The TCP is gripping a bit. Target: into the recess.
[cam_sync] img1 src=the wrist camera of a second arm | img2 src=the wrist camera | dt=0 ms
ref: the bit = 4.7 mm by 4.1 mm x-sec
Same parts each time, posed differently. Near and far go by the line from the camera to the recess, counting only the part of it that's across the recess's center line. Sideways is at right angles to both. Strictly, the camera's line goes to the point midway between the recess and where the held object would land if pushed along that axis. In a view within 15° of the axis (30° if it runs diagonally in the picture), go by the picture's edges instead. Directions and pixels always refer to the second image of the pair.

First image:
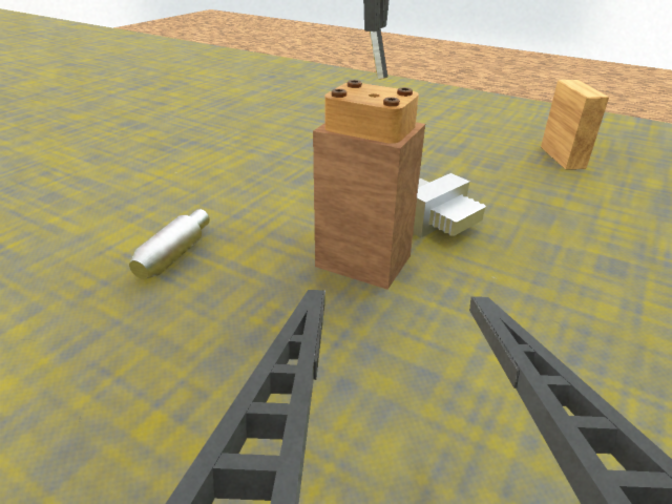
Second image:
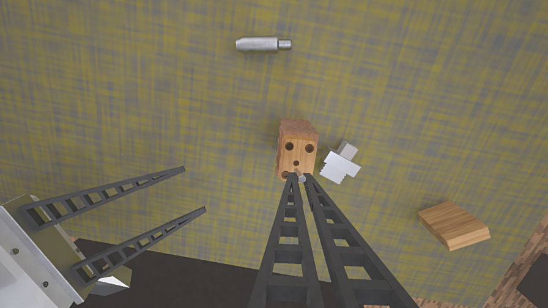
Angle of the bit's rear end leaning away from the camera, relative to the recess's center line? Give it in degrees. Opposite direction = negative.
-13

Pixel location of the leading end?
(296, 170)

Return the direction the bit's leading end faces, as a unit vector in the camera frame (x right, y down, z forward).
[0.01, -0.07, 1.00]

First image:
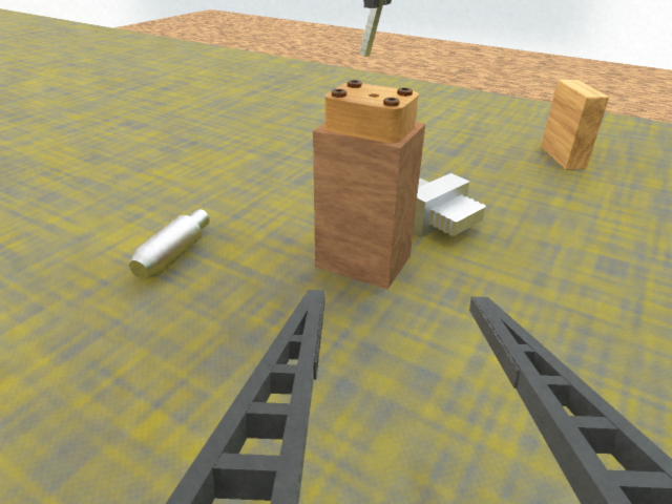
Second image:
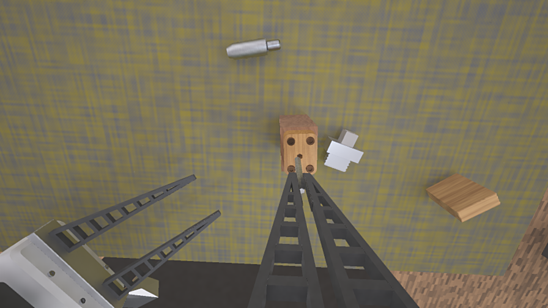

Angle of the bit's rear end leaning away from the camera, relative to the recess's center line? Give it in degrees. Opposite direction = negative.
13

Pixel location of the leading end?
(297, 159)

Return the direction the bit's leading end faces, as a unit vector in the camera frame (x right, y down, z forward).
[0.02, -0.54, 0.84]

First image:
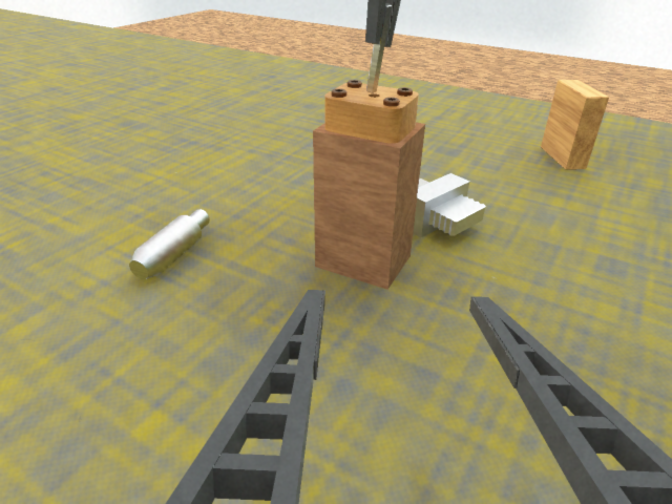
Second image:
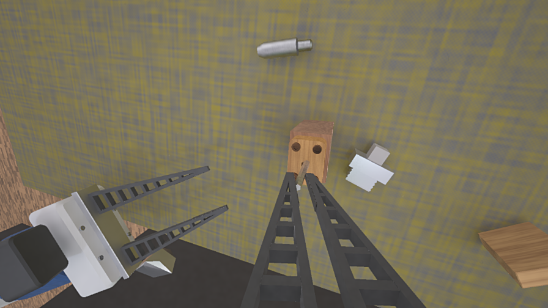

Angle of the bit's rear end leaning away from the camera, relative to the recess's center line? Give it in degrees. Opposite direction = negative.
8

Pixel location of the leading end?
(306, 162)

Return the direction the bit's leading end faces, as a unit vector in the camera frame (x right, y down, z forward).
[0.30, -0.40, 0.86]

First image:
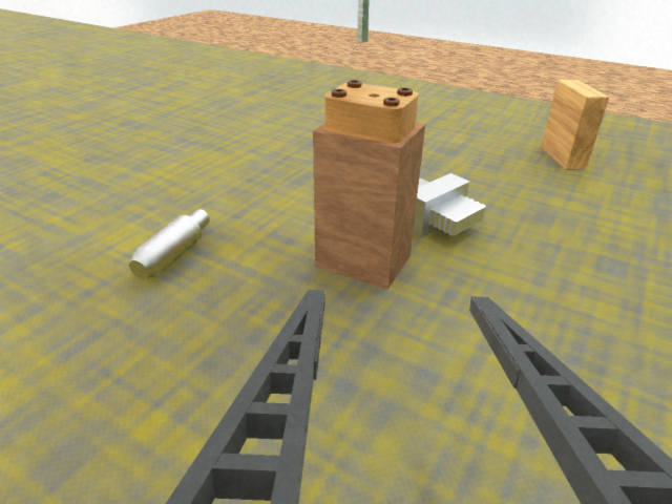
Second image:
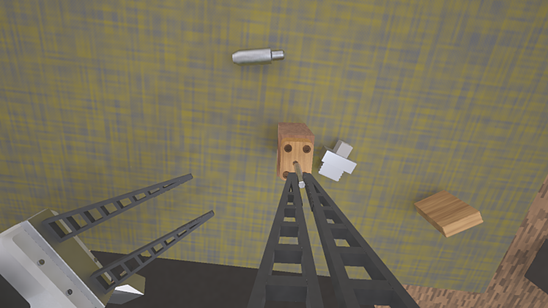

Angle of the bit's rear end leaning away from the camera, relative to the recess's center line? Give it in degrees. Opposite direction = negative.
0

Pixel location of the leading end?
(296, 165)

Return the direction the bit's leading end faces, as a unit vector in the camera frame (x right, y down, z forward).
[0.02, -0.29, 0.96]

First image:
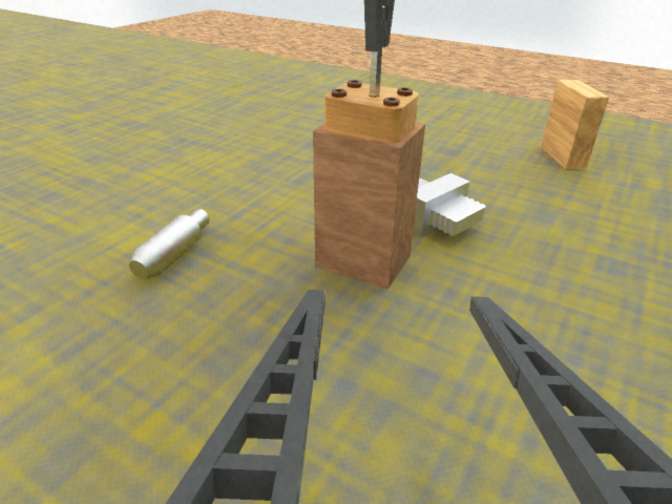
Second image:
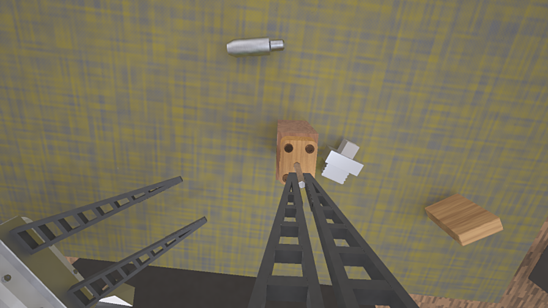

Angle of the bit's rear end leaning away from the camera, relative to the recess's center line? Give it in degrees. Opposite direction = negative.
0

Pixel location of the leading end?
(296, 165)

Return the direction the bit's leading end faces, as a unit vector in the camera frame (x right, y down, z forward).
[0.02, -0.29, 0.96]

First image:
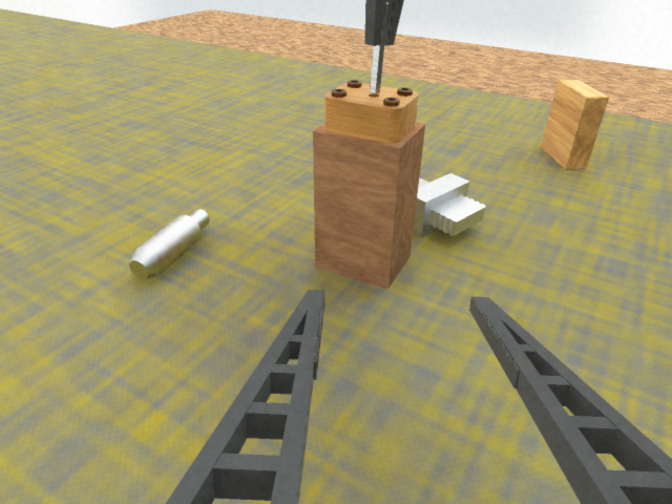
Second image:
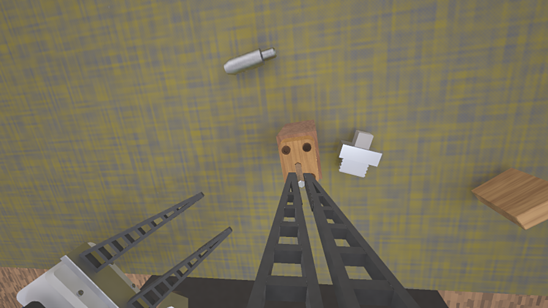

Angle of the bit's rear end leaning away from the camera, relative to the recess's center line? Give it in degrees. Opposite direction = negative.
-1

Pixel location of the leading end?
(298, 166)

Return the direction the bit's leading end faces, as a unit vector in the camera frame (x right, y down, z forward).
[0.05, -0.26, 0.96]
